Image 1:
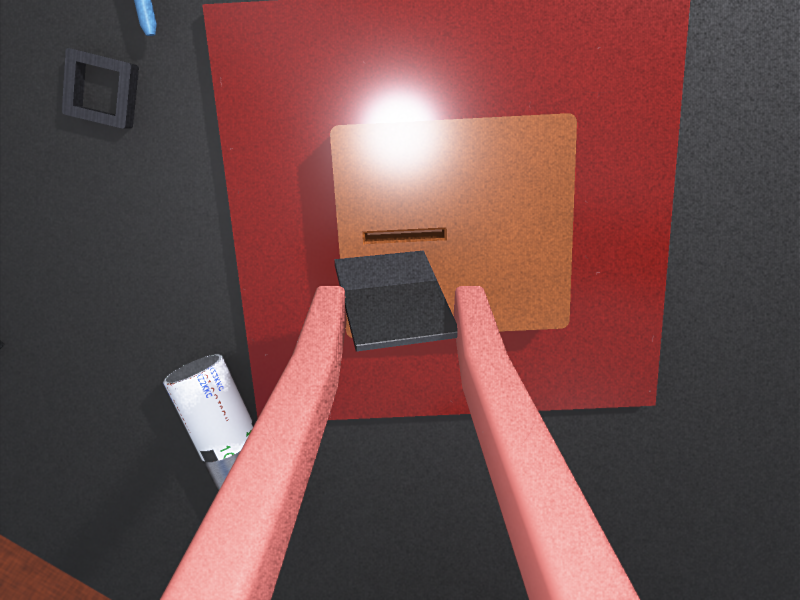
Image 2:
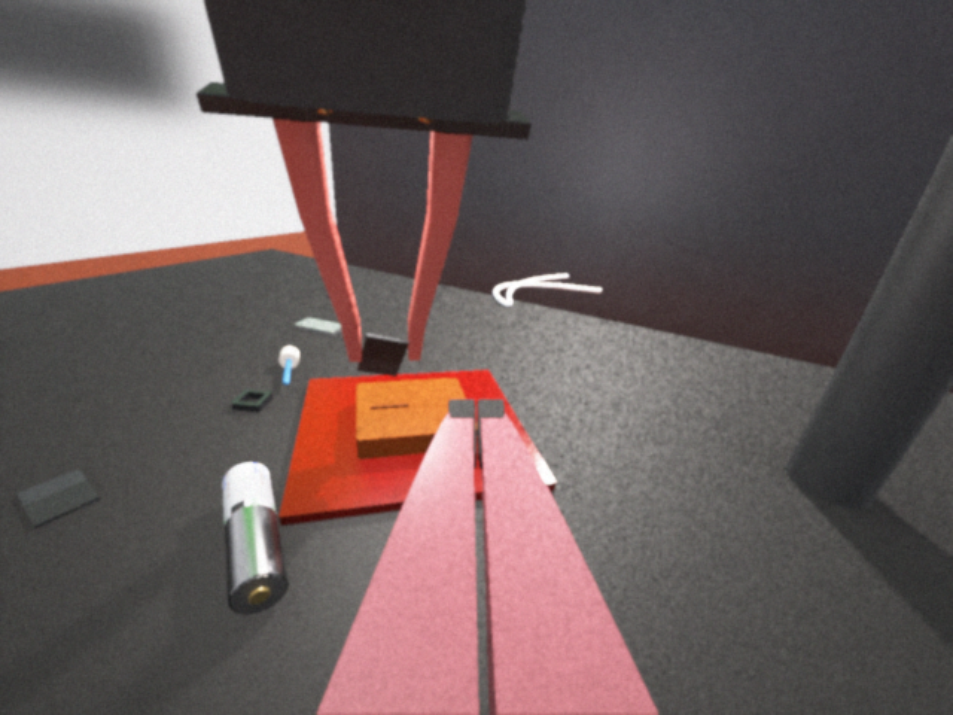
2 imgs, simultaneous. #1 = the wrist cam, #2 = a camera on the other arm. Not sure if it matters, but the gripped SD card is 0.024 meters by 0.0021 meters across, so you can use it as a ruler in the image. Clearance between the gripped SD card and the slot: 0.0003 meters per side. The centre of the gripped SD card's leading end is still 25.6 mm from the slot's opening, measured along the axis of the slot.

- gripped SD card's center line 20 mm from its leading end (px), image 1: [396, 306]
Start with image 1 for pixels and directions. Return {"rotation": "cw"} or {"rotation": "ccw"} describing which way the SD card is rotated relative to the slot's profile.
{"rotation": "cw"}
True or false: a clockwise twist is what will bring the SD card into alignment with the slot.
False
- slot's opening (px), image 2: [389, 406]
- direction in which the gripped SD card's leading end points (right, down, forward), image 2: [-0.36, 0.61, 0.71]
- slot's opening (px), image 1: [404, 235]
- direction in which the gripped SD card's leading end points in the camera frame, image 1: [-0.23, -0.64, 0.73]
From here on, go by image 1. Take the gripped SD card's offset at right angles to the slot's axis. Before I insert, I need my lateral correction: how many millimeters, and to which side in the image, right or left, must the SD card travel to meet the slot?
7 mm, right
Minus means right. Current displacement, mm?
7 mm
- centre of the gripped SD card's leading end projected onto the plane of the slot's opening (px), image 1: [382, 239]
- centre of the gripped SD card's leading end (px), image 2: [376, 372]
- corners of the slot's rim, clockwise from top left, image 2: [369, 407], [408, 404], [408, 406], [369, 409]
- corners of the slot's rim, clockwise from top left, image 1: [364, 233], [444, 229], [444, 238], [365, 242]
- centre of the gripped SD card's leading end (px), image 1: [379, 257]
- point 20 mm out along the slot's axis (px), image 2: [388, 379]
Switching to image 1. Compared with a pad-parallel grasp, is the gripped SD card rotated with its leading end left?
yes
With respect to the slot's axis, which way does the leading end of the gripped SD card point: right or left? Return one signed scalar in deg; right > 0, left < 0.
-13.4
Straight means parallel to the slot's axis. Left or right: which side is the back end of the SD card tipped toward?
Right
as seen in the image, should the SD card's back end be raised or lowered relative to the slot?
it should be raised.
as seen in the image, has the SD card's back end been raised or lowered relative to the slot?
it's been lowered.
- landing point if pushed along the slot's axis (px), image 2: [378, 408]
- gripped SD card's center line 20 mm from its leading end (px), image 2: [383, 352]
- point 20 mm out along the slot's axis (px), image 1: [405, 248]
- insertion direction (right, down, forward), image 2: [-0.06, 0.89, 0.45]
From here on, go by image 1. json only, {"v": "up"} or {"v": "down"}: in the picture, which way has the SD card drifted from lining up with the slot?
{"v": "down"}
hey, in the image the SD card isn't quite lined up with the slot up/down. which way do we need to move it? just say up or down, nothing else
up
